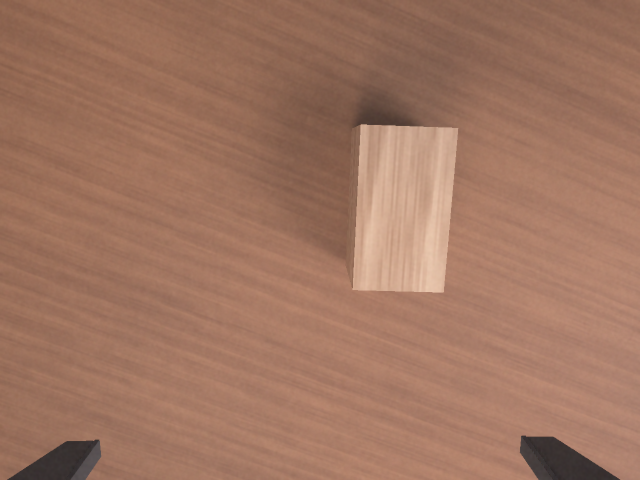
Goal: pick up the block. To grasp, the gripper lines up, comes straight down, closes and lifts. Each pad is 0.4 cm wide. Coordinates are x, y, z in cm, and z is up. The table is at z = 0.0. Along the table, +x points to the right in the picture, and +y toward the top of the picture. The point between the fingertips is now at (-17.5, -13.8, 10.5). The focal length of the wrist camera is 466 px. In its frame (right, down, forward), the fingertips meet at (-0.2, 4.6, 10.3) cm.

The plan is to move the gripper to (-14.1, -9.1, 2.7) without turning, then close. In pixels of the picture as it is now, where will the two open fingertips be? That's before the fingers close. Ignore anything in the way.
(276, 198) and (527, 198)

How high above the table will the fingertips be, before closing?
2.7 cm

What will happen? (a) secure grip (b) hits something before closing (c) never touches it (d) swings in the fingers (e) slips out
a

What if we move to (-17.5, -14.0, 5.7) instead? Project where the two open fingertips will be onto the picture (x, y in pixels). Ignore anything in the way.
(167, 360) and (455, 358)
